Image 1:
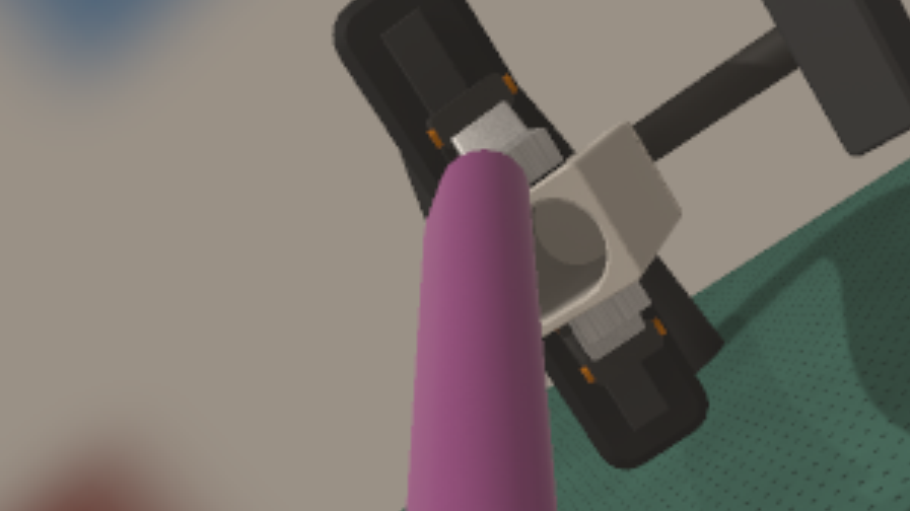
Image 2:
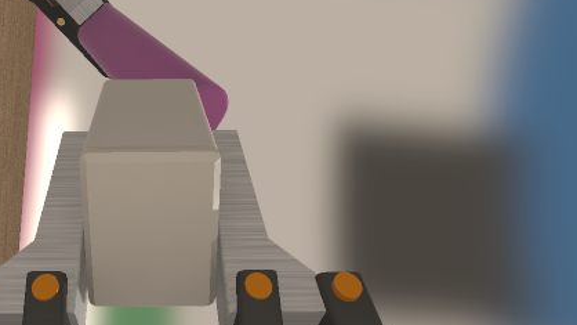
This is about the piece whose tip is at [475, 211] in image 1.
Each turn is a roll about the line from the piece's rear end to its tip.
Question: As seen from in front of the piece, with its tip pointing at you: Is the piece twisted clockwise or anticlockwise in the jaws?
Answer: Anticlockwise
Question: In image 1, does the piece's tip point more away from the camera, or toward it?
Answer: Away
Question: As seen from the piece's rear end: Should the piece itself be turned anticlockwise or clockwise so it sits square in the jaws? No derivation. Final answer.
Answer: Anticlockwise
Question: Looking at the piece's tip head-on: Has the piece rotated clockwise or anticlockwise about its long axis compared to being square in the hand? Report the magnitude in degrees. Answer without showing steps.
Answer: Anticlockwise, 20.4°
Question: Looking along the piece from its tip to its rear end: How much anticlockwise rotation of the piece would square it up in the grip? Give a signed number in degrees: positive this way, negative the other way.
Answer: -20.4
